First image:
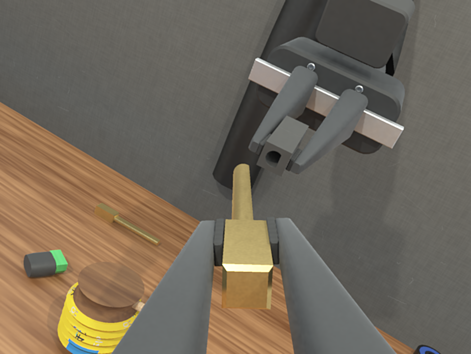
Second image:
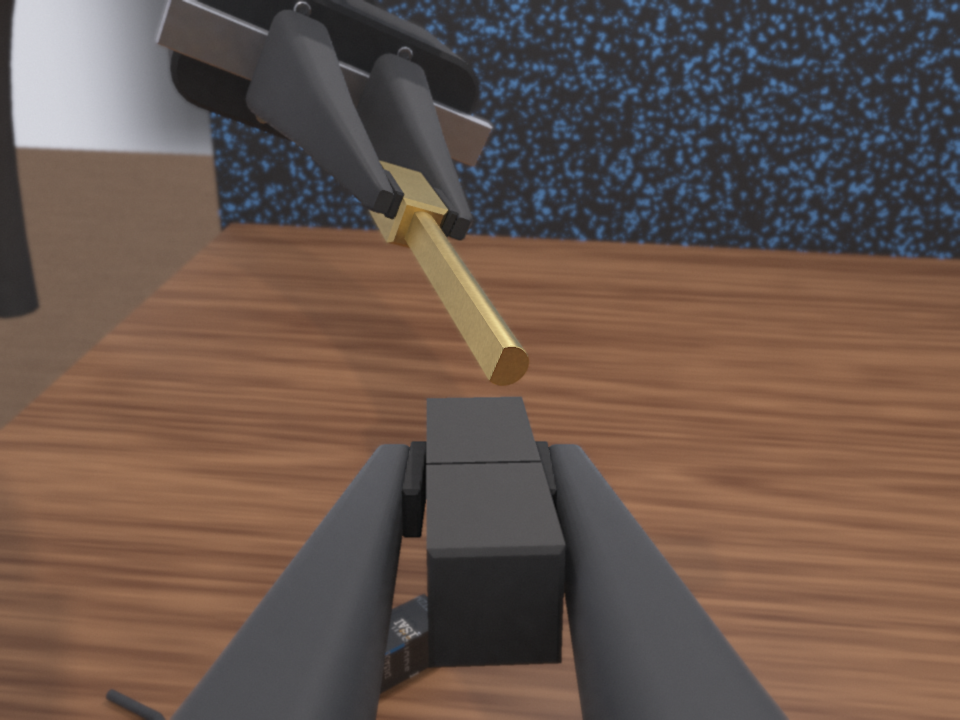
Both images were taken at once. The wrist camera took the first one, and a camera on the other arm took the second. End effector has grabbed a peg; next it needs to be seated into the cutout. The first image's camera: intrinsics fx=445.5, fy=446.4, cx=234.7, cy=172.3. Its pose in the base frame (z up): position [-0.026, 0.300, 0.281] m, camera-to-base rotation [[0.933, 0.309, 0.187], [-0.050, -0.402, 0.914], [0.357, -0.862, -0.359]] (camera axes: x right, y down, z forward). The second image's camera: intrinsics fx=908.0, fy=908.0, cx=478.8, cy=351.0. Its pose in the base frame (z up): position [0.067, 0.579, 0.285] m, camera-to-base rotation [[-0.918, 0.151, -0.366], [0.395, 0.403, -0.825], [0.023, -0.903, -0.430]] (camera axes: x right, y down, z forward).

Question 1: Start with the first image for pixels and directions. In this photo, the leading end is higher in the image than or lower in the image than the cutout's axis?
higher
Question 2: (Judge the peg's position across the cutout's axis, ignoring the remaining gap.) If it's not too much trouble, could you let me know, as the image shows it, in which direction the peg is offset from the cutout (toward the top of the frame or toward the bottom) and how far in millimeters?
Toward the top of the frame, 4 mm
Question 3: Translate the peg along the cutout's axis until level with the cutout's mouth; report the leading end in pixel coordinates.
(261, 149)
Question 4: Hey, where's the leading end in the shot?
(243, 173)
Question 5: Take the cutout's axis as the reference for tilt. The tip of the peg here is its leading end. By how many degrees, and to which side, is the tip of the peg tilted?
18° to the left
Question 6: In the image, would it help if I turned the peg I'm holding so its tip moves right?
Yes
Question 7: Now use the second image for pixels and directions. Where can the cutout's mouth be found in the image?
(474, 441)
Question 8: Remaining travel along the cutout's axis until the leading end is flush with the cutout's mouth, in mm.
27 mm
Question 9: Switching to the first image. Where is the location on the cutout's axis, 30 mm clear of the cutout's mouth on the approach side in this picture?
(254, 187)
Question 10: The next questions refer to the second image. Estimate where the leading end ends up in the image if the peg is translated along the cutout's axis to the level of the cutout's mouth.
(524, 428)
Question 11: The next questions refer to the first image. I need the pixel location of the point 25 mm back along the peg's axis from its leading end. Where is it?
(243, 194)
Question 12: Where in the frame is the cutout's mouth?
(273, 159)
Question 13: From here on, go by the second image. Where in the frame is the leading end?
(507, 366)
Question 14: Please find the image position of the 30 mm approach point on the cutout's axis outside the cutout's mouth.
(465, 371)
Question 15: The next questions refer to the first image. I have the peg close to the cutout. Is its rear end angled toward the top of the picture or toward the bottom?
Top
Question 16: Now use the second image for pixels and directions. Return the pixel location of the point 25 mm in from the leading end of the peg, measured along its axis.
(463, 297)
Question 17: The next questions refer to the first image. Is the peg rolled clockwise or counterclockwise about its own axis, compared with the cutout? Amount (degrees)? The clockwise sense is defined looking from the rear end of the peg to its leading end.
20 degrees counterclockwise
